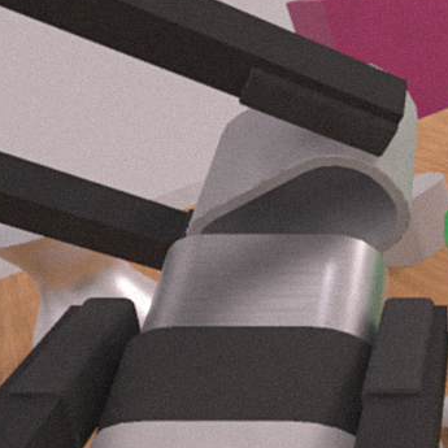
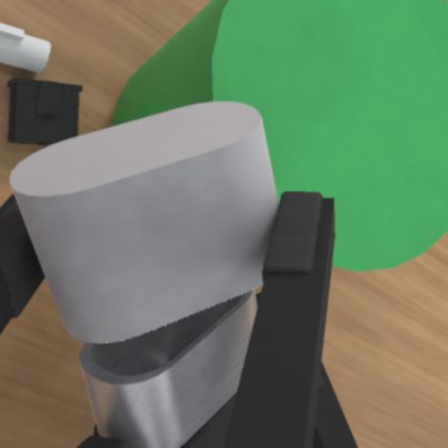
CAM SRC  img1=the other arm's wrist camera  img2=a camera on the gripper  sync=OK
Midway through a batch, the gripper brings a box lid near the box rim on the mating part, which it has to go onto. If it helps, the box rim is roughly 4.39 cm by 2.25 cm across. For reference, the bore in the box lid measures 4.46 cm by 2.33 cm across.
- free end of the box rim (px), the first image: (279, 271)
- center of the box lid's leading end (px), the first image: (296, 232)
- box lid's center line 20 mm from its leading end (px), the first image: (310, 172)
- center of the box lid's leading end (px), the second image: (179, 280)
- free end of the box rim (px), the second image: (172, 316)
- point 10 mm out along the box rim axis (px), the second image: (166, 280)
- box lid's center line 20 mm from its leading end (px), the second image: (157, 202)
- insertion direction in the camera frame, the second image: [0.02, 0.89, 0.45]
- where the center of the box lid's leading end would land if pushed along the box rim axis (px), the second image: (185, 312)
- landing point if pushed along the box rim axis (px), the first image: (289, 266)
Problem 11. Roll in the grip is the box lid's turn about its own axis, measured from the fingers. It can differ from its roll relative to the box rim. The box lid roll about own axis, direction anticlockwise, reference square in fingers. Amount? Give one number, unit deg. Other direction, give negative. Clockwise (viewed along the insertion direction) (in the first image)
30
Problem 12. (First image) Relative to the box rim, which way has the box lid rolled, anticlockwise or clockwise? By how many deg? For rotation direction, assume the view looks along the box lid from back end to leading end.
30° clockwise
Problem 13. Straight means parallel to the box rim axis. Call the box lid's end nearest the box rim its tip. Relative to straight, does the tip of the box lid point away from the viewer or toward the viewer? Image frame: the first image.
toward
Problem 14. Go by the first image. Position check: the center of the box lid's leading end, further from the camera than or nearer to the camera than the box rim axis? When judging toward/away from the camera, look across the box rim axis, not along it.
nearer
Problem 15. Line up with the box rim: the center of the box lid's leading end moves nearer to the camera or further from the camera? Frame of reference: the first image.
further
